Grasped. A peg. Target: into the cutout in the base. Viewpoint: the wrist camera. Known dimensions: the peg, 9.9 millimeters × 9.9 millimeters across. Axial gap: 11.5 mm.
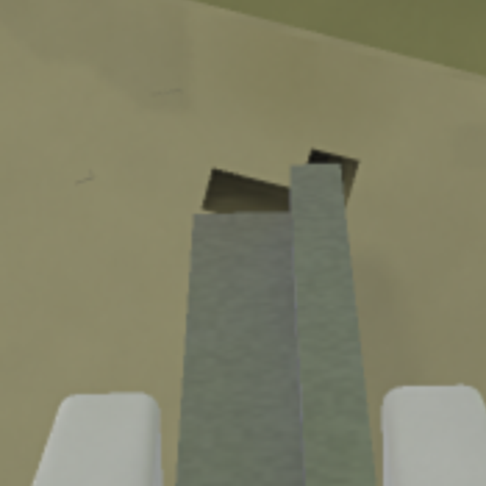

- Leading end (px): [267, 234]
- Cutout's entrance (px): [274, 205]
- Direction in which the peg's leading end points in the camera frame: [-0.02, -0.30, 0.95]
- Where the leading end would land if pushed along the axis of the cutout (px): [273, 169]
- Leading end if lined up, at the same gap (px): [268, 273]
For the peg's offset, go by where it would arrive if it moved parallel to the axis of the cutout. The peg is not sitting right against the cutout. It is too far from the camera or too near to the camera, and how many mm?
Too near to the camera, by 2.9 mm.
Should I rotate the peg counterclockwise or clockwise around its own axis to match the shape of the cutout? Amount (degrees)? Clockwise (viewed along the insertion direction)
Clockwise, 16 degrees
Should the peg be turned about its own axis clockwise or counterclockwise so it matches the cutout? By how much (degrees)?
Clockwise, 16 degrees
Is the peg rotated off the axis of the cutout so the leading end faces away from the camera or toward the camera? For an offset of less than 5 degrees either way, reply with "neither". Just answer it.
neither
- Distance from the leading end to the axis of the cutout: 2.9 mm
